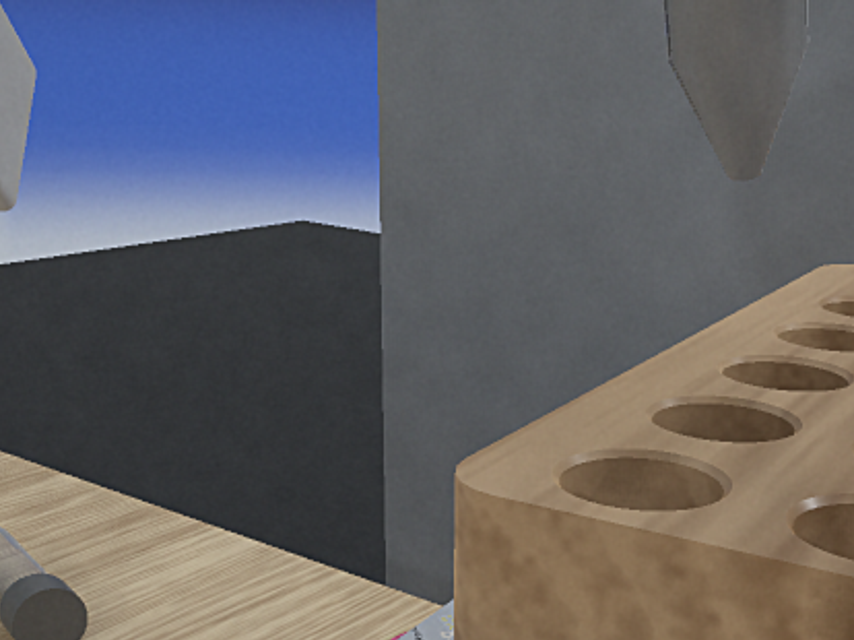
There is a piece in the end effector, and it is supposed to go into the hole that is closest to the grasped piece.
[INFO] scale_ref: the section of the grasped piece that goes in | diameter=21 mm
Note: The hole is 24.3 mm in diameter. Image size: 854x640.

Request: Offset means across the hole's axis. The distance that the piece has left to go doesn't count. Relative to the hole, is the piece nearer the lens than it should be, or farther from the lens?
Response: Farther
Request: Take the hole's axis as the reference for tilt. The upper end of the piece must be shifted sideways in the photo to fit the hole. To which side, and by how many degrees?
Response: Right, 9°
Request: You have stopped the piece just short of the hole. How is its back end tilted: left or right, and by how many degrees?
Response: Left, 9°
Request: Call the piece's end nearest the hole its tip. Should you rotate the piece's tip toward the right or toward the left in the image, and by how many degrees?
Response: Toward the left, 9°
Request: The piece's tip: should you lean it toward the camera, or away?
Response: toward
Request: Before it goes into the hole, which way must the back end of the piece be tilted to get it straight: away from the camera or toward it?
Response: The back end must be tilted 14° away from the camera.
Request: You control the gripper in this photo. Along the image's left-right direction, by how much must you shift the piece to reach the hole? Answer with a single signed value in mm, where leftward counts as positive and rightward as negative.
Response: -0.9 mm
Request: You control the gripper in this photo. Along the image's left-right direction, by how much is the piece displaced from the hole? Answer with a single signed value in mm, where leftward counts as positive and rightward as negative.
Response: +0.9 mm
